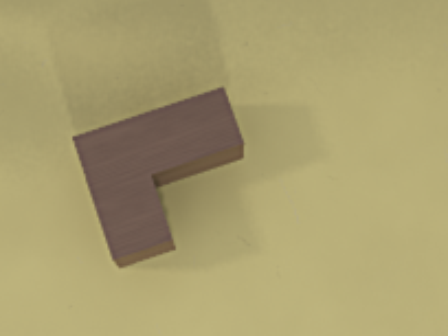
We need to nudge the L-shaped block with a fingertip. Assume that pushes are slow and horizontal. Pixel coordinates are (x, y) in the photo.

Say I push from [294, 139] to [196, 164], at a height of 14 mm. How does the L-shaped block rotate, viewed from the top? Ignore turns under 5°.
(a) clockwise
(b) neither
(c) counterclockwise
b
